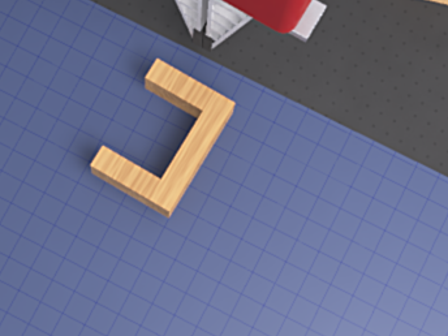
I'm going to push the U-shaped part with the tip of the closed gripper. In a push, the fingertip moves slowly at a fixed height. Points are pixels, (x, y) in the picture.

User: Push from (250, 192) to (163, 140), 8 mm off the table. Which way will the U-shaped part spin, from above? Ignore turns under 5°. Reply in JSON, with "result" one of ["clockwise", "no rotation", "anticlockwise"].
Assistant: {"result": "no rotation"}
